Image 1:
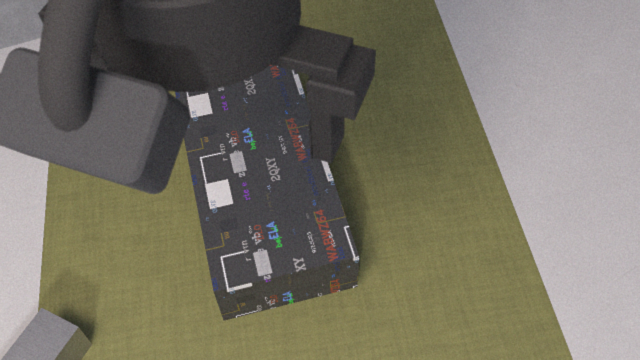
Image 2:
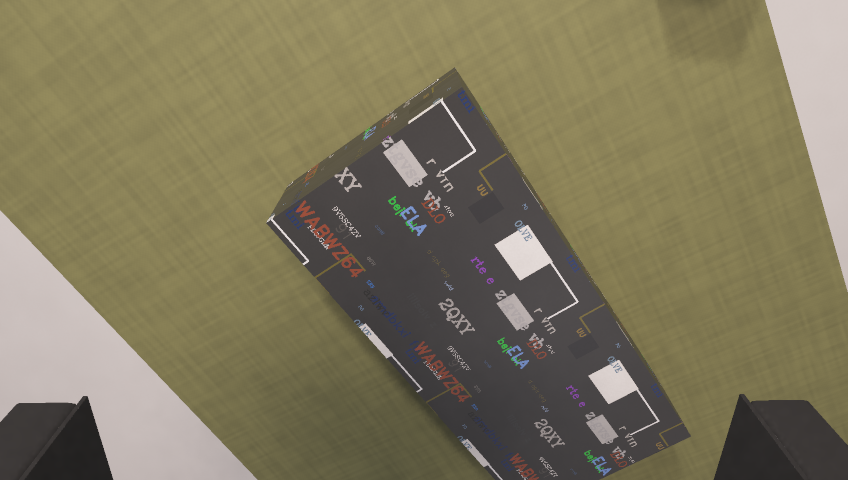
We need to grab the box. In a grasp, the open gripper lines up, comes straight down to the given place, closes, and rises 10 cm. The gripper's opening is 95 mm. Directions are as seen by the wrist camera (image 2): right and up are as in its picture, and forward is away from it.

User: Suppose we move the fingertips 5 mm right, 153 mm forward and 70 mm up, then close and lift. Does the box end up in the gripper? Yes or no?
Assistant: No
